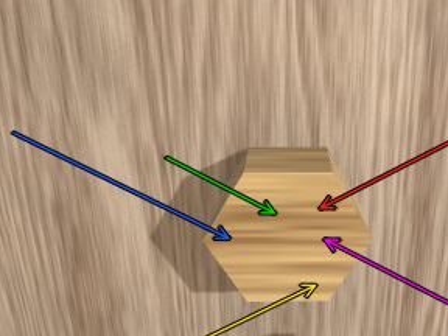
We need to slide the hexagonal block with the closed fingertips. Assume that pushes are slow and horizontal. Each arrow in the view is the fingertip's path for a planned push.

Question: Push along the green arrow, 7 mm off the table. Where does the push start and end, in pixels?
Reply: From [166, 157] to [274, 212]

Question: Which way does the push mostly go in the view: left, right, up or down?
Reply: right

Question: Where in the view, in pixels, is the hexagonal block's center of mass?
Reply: [287, 222]

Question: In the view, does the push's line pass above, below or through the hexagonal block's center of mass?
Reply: Through it

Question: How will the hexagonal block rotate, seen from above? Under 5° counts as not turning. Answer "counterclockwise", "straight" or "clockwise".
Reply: straight
